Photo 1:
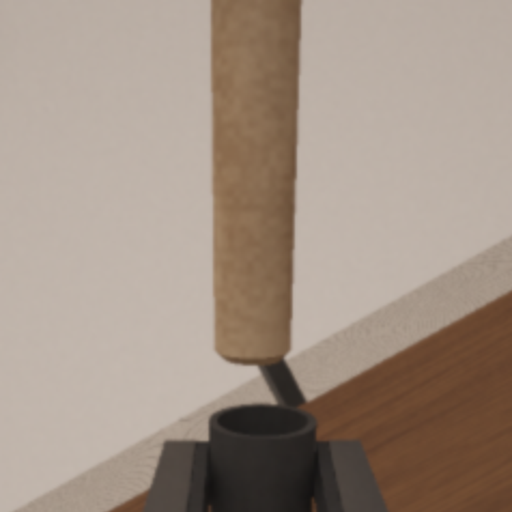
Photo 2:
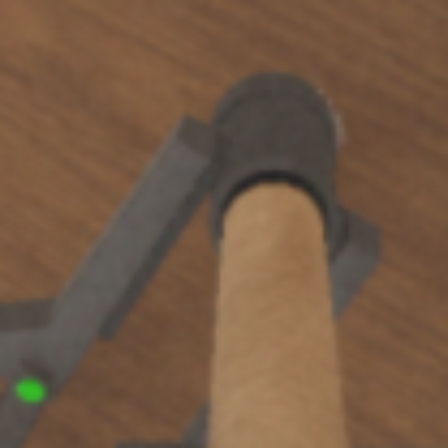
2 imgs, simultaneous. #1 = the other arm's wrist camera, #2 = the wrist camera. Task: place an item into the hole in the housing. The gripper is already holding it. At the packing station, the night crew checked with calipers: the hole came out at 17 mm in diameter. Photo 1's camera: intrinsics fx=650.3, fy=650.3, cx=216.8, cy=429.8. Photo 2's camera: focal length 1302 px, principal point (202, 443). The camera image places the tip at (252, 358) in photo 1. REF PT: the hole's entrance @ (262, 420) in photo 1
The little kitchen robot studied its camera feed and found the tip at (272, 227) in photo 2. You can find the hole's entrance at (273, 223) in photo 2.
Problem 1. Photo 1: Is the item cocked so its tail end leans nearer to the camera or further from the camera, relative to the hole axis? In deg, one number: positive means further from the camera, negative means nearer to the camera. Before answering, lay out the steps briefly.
Tip at (252, 358)
50 mm back along its center line: (255, 49)
If it were straight, that would be at (255, 49)
The difference has a component of 0.0 px further from the camera
At about 1.3 px/mm, that's 0.0 / 1.3 = 0.0 mm
Its tail end leans asin(0.0 / 50) = 0° that way
=> 0
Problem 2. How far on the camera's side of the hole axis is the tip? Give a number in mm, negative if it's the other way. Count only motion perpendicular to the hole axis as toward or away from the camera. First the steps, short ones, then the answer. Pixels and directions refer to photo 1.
Photo 1: tip at (252, 358), hole at (262, 420)
Photo 2: tip at (272, 227), hole at (273, 223)
Let g be the gap along the axis, d the offset away from photo 1's camera, and s the offset to the right in photo 1
s ≈ -2.1 mm
In photo 1 it looks 11.3 mm out along the axis: 0.94 g + 0.33 d = 11.3
In photo 2 it looks 0.6 mm out along the axis: 0.35 g - 0.77 d + 0.53 s = 0.6
Solving: g = 11.0 mm, d = 2.8 mm
=> -2.8
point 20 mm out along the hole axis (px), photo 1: (264, 312)
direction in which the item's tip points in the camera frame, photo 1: [0.01, 0.94, 0.34]
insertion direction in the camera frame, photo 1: [0.01, 0.94, 0.34]
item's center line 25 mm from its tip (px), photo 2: (274, 296)
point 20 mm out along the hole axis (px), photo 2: (274, 273)
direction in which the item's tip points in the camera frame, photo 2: [0.04, -0.50, 0.86]
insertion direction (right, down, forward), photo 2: [0.04, -0.50, 0.86]
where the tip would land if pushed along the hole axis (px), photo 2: (272, 201)
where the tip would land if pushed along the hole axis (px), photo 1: (251, 415)
